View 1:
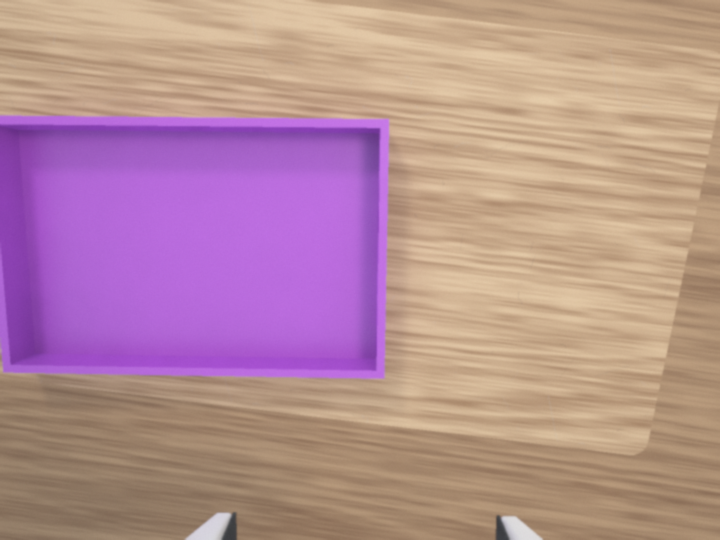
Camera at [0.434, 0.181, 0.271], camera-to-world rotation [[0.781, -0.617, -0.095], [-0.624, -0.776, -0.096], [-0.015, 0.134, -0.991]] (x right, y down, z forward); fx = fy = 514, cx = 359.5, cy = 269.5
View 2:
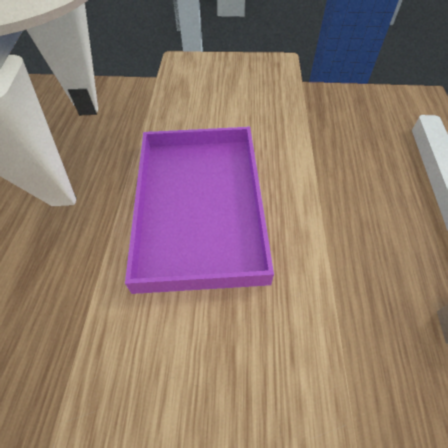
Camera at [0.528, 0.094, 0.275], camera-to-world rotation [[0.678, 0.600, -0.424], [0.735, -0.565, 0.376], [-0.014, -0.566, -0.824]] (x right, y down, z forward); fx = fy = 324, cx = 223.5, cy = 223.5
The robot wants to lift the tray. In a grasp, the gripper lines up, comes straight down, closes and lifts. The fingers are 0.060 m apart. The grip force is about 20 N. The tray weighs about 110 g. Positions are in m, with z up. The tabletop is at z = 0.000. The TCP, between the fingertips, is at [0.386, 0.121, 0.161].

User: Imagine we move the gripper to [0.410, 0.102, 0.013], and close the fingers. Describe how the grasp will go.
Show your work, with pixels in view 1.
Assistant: Open fingertips: [368, 350] and [485, 351]
Their height above the table: 0.013 m
Way in: clear.
The fingers overlap it by 0.010 m from their tips.
Width at the pads: 0.004 m
Once gripped, the pads press on it head-on.
Weight: about 110 g
Center of mass: [199, 247], 0.108 m horizontally from the middle of where it's gripped
The pads can hold that.
Answer: It's held firmly, and lifts cleanly.
